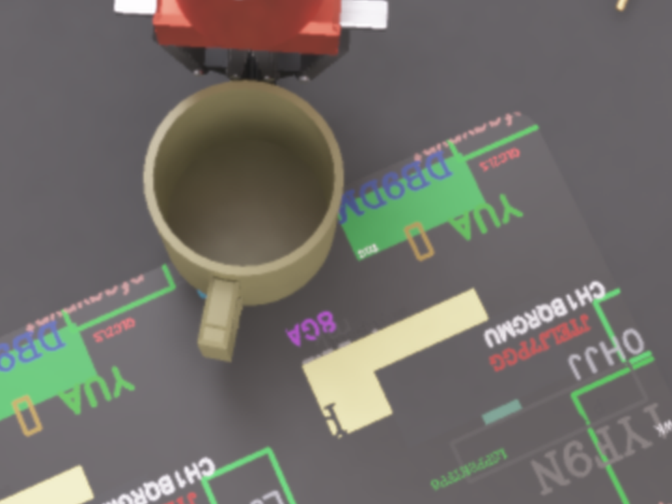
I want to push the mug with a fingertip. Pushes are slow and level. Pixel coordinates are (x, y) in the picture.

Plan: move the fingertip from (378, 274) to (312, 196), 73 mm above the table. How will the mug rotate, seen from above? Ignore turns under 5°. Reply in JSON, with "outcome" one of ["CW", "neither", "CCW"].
{"outcome": "CCW"}
